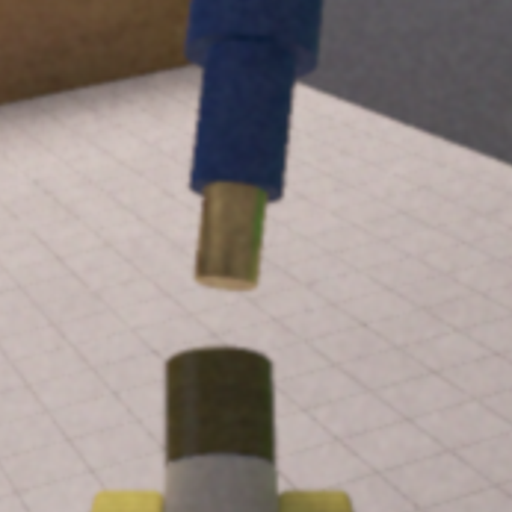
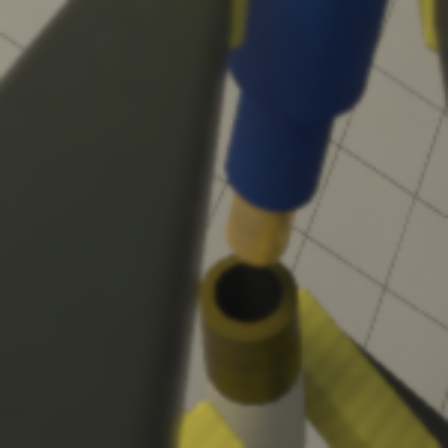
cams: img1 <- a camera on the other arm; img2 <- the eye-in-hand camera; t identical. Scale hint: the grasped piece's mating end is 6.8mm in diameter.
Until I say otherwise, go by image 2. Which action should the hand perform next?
Tilt the grasped piece's rear end 12° to the left, pivoting on its leading end. Move the grasped piece 1.3 mm to the left. Then slide it straight in.
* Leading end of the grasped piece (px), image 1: [225, 284]
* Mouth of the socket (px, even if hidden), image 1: [218, 361]
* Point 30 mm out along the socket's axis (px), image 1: [214, 100]
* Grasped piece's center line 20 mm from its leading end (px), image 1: [245, 100]
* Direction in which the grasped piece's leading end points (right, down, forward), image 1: [-0.13, 0.96, -0.24]
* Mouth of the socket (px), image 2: [248, 292]
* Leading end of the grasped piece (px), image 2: [256, 239]
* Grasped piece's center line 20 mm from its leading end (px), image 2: [288, 100]
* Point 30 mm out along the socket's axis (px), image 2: [233, 82]
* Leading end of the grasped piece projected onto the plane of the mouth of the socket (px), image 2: [259, 291]
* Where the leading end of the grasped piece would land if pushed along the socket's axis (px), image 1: [226, 358]
